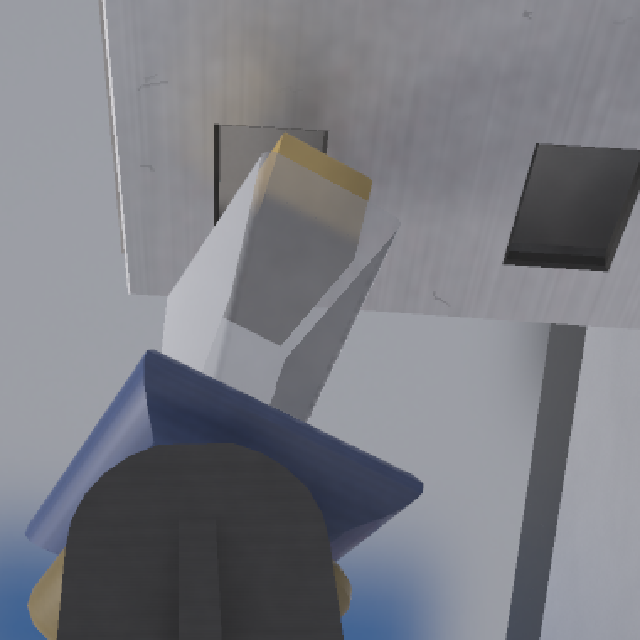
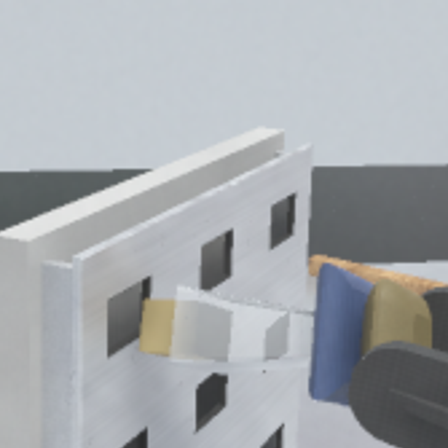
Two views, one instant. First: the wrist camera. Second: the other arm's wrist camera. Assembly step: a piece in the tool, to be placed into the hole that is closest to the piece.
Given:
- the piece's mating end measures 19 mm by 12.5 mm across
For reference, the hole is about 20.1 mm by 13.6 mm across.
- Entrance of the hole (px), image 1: (268, 191)
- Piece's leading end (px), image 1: (294, 201)
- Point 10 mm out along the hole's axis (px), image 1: (262, 243)
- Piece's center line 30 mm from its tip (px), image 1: (243, 376)
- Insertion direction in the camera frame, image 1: [0.10, -0.80, 0.59]
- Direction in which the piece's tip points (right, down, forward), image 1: [0.23, -0.79, 0.57]
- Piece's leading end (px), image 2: (159, 329)
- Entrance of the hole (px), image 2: (129, 315)
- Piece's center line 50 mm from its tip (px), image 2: (355, 340)
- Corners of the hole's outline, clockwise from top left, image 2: (108, 301), (150, 277), (149, 329), (108, 356)
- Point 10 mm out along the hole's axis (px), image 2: (166, 323)
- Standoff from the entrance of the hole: 6 mm
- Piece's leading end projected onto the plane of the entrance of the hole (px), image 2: (137, 325)
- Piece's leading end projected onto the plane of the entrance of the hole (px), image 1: (296, 170)

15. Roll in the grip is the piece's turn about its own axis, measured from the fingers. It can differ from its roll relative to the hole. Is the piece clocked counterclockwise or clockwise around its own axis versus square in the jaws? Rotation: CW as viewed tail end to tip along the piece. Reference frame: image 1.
Clockwise

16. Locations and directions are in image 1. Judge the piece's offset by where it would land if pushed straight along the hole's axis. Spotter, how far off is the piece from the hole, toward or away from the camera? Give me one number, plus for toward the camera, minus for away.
+4 mm

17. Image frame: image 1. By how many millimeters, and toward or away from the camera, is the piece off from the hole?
4 mm toward the camera.

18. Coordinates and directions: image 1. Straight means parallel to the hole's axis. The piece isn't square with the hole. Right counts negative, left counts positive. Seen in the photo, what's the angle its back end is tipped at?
8°

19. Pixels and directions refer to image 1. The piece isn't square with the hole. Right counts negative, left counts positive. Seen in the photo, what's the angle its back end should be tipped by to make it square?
-8°

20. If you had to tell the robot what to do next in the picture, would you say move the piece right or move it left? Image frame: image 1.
I'd say move it left.

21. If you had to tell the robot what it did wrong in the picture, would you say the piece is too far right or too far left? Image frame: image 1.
I'd say it's too far right.

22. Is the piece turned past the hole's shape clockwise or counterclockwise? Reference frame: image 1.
clockwise

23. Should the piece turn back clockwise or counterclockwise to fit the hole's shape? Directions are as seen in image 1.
counterclockwise

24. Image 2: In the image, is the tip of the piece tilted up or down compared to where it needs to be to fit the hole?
down

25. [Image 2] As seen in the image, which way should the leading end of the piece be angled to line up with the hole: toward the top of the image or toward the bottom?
top

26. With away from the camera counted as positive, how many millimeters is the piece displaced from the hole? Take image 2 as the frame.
5 mm

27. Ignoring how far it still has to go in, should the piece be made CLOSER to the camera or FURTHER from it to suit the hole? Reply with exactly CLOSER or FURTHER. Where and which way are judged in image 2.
CLOSER
